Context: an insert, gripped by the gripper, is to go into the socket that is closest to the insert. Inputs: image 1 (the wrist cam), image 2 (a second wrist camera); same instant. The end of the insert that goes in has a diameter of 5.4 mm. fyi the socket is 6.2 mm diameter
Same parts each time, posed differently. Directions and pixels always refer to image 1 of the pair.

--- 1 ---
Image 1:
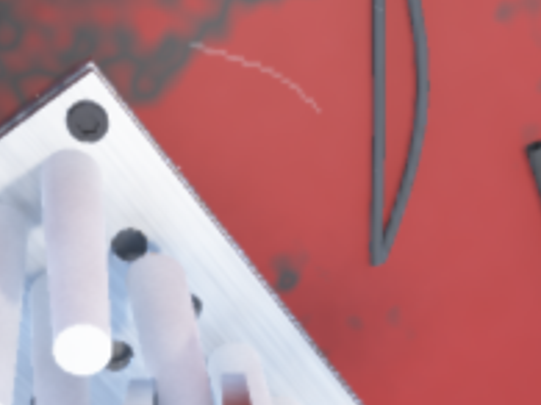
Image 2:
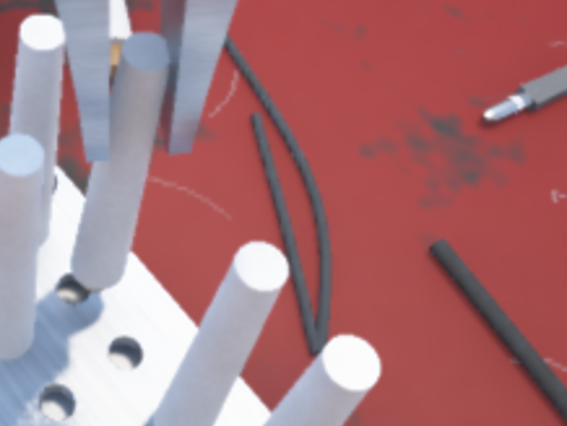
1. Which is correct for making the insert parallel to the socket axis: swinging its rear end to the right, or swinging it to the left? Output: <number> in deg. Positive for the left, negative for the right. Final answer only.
0

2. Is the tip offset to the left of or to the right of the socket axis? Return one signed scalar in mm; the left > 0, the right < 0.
-3.1

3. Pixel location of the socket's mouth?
(130, 245)

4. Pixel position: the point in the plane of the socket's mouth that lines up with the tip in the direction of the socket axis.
(149, 251)

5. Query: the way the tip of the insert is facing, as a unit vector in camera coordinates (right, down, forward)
[-0.25, -0.50, 0.83]

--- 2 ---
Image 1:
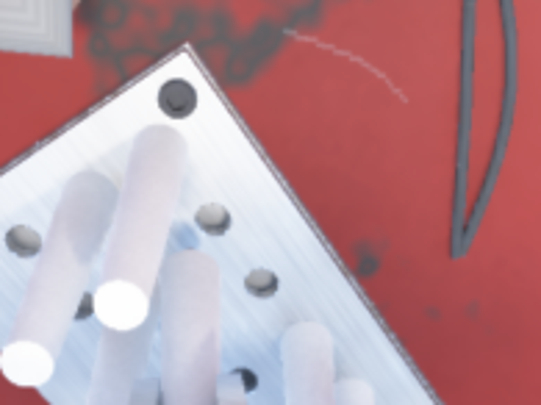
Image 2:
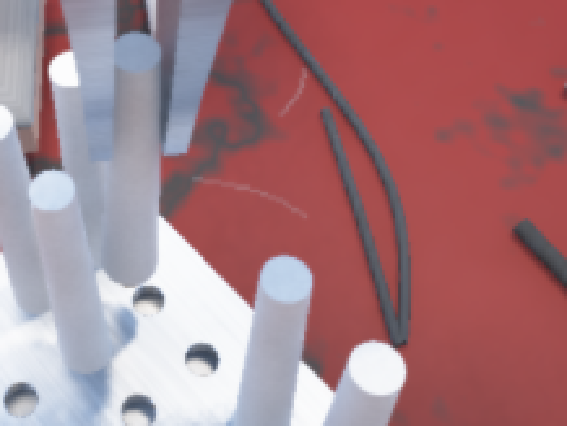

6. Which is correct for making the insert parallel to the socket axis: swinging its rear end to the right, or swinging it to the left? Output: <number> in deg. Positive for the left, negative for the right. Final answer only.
3

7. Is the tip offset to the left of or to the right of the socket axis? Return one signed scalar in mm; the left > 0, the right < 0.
2.9

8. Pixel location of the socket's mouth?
(213, 220)

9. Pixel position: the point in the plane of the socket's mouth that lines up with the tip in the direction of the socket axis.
(196, 228)

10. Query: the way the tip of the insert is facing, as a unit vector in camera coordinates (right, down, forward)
[-0.13, -0.52, 0.85]

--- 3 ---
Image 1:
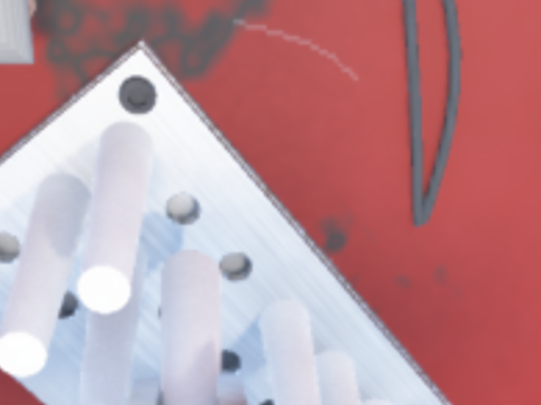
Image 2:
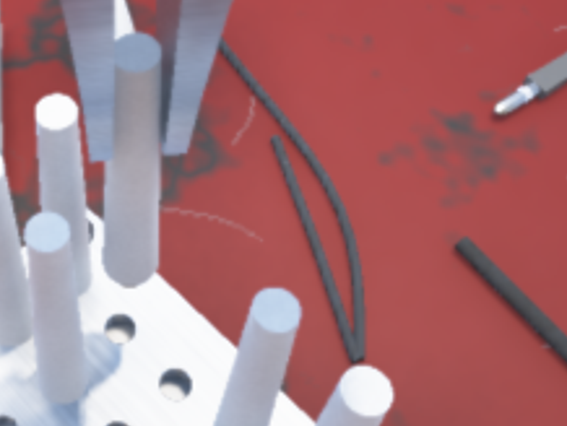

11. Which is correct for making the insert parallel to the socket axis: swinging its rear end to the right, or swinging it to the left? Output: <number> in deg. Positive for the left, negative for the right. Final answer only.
0

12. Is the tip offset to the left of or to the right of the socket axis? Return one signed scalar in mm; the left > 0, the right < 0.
-1.5

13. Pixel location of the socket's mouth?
(183, 209)

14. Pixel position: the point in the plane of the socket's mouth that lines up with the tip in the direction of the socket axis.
(191, 211)

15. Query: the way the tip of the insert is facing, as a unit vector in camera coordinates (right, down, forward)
[-0.13, -0.51, 0.85]

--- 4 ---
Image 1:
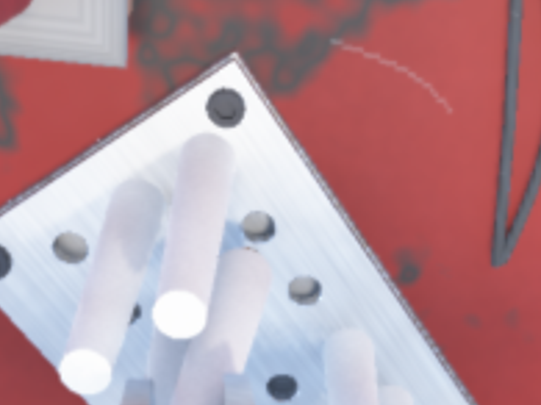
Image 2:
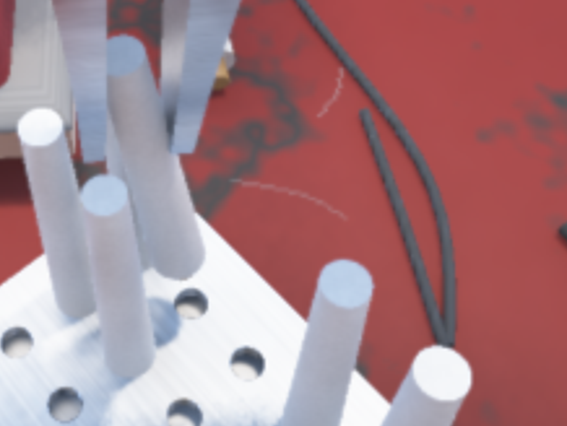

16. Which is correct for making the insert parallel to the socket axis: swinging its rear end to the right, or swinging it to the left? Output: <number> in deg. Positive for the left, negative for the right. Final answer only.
-6

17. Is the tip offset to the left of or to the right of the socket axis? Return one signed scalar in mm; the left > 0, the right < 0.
1.5

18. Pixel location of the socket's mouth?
(258, 228)

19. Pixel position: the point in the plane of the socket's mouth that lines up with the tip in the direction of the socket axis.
(249, 226)

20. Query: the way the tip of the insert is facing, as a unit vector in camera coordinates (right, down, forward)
[0.05, -0.52, 0.85]

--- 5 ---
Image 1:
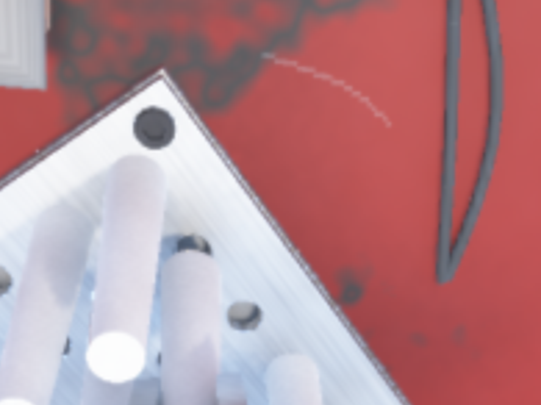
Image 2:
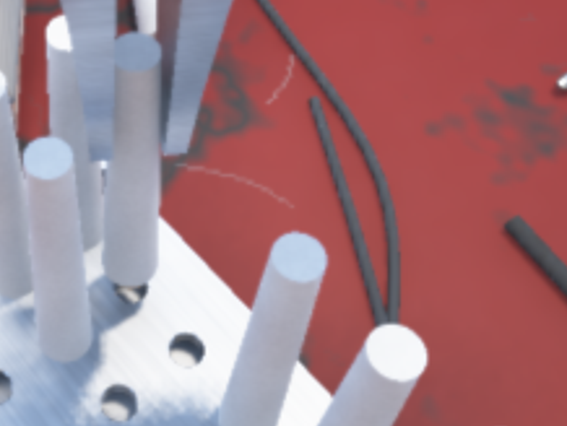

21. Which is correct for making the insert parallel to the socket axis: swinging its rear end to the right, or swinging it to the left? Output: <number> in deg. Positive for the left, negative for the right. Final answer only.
0

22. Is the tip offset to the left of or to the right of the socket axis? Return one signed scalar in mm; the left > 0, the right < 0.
0.3

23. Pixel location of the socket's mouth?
(192, 252)

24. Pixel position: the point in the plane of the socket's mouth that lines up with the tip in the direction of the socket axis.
(191, 252)

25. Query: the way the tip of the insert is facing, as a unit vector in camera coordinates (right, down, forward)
[-0.13, -0.51, 0.85]

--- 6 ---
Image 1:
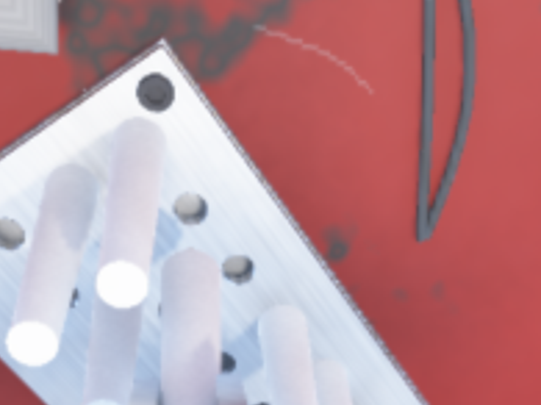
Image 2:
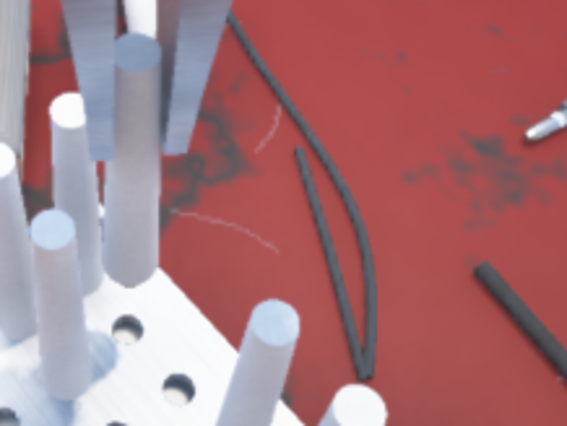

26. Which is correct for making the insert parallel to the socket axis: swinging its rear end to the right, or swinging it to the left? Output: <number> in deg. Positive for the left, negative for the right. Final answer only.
0

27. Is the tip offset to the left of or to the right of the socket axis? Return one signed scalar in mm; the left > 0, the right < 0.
0.0

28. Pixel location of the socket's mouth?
(190, 209)

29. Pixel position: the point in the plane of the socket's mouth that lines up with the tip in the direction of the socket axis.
(190, 209)

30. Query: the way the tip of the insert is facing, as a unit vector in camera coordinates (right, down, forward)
[-0.13, -0.52, 0.85]
